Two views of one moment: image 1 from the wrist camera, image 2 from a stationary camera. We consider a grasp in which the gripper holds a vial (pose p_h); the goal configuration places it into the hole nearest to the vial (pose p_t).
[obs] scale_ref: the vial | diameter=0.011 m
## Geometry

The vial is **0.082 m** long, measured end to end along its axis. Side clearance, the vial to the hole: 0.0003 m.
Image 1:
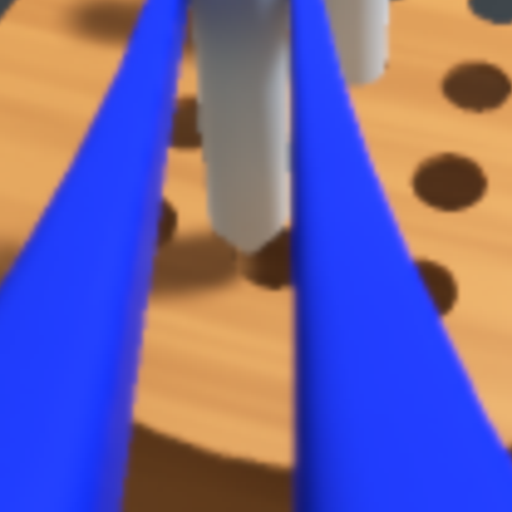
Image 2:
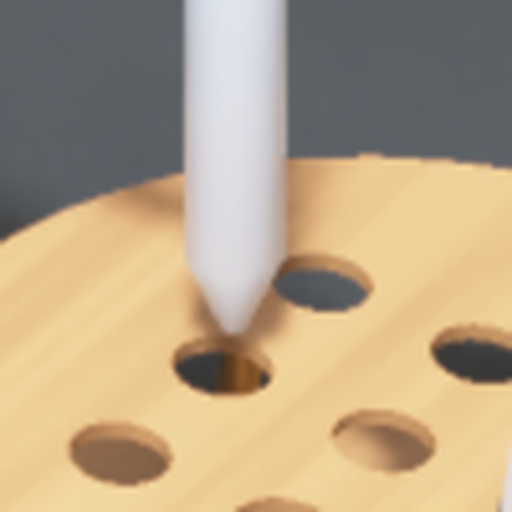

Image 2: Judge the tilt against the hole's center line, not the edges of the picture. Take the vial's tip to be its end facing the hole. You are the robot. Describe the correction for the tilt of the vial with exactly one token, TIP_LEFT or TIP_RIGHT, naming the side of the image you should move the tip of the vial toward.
TIP_LEFT
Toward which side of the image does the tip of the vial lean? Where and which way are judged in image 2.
Right
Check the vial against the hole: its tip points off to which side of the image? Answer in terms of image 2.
Right
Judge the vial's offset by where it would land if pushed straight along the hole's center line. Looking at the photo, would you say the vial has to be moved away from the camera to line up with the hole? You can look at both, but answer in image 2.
No
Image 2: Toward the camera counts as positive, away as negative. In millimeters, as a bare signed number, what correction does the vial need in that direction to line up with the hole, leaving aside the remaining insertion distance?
3.5
